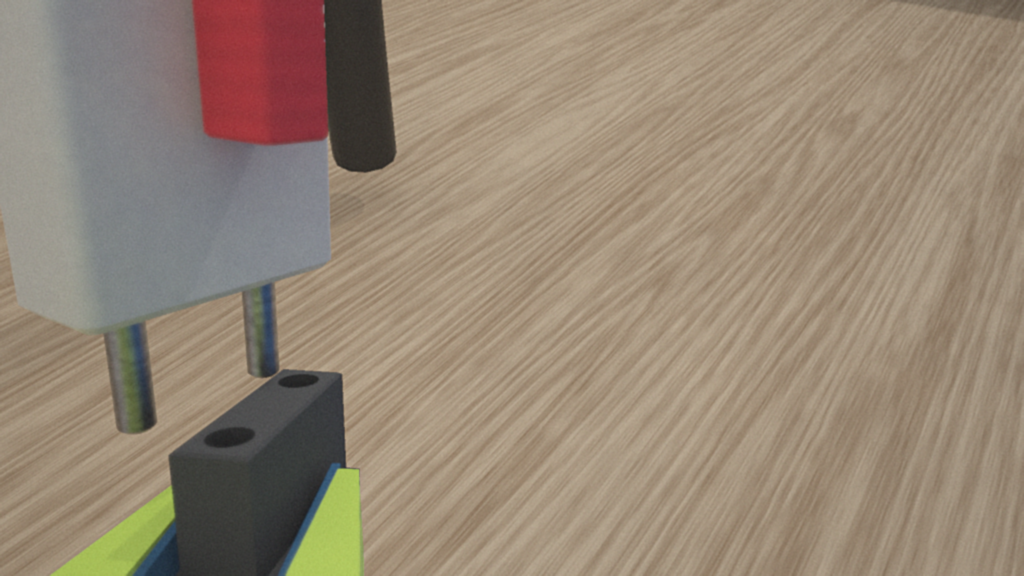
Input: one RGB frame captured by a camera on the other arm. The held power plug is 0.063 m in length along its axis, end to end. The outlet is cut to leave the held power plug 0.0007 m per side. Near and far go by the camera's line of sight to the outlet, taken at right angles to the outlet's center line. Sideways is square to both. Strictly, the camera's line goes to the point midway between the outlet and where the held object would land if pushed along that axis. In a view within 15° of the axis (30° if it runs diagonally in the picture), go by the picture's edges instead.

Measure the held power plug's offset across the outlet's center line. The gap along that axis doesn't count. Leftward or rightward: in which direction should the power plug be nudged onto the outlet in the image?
Rightward
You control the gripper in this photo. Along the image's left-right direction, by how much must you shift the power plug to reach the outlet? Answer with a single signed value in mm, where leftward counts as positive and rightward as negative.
-7 mm
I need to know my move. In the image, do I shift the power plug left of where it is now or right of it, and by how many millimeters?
Right of it, 7 mm
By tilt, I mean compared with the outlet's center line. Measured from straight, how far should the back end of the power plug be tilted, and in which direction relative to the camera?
6°, away from the camera
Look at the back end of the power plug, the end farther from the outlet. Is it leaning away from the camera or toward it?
Toward it
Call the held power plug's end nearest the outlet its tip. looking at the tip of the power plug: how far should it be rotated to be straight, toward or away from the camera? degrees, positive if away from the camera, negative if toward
-6°
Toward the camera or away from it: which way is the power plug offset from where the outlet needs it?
Away
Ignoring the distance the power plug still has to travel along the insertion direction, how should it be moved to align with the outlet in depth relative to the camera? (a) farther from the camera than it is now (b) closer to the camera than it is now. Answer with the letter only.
b
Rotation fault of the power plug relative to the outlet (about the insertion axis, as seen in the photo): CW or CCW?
CW
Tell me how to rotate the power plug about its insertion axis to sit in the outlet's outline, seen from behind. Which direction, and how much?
Counterclockwise, 23 degrees
